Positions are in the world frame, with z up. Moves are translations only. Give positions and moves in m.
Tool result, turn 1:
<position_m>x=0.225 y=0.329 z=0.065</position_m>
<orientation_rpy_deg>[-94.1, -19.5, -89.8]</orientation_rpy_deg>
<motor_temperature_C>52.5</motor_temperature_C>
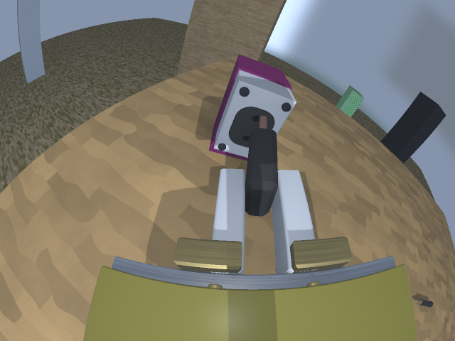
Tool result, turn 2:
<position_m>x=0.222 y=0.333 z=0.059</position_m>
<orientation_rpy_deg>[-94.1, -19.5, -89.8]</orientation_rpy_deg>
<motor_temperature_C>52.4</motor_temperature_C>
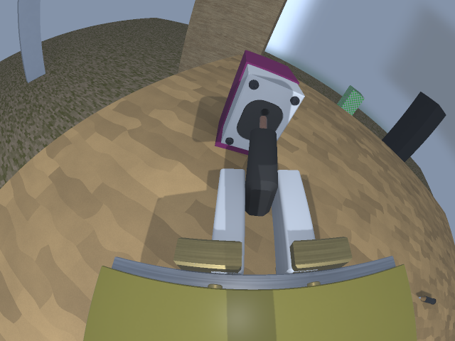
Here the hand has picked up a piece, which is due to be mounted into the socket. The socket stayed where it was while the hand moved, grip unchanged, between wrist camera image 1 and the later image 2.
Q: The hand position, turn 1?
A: x=0.225 y=0.329 z=0.065
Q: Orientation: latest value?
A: [-94.1, -19.5, -89.8]
